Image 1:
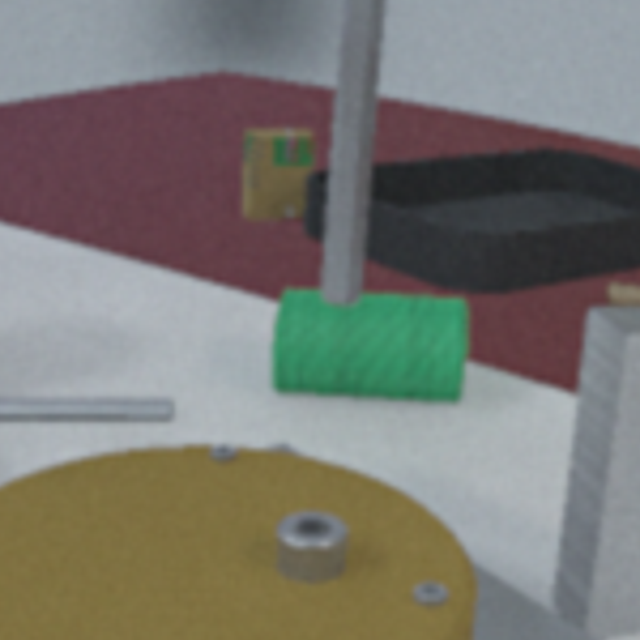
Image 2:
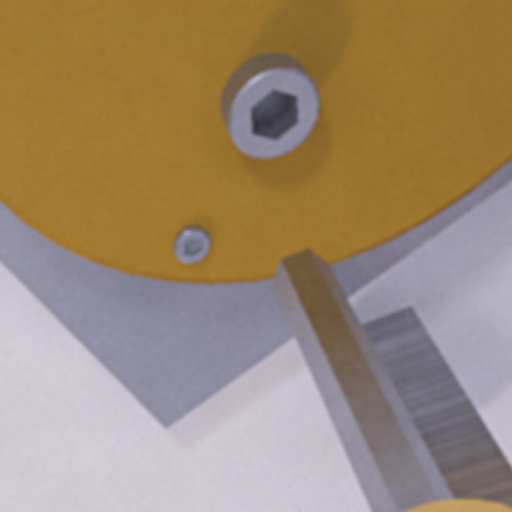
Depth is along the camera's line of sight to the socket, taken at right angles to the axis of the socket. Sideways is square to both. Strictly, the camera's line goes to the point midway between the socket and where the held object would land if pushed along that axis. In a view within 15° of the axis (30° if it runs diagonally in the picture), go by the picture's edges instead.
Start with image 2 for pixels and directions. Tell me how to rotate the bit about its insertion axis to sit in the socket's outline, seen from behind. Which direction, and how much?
Counterclockwise, 20 degrees
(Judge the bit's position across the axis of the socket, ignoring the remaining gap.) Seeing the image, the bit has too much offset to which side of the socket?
The left
